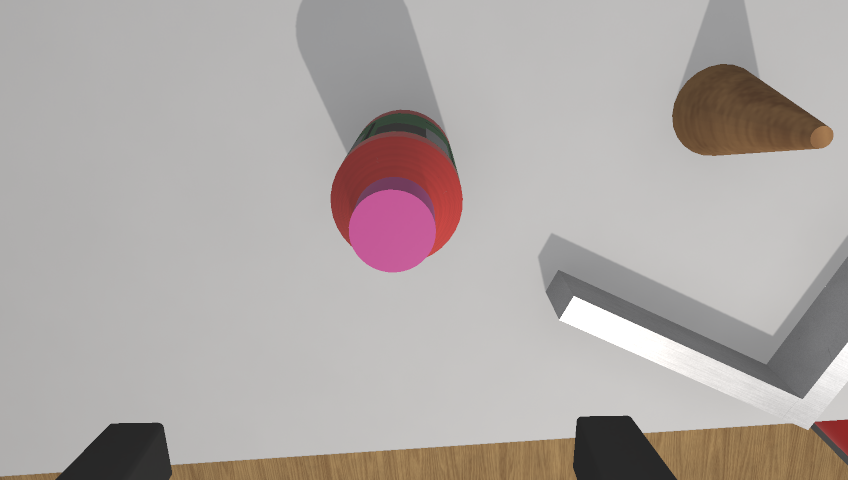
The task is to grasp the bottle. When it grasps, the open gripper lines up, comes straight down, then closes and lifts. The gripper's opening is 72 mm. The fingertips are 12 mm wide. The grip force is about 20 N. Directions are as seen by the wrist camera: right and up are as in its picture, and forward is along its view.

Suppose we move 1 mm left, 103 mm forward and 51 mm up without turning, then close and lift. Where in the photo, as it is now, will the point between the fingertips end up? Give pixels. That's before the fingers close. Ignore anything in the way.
(393, 200)

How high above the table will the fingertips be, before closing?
99 mm

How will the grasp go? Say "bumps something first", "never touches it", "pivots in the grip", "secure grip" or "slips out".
secure grip
